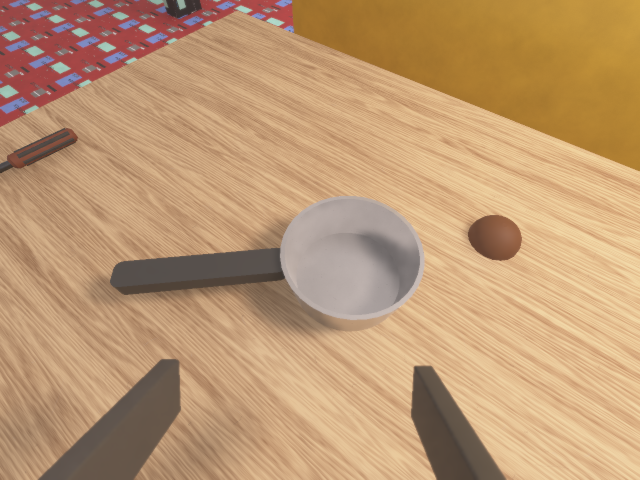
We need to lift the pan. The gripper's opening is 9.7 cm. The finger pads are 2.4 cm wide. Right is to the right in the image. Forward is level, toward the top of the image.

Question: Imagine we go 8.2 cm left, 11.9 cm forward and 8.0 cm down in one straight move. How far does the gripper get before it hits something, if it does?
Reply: About 12.6 cm
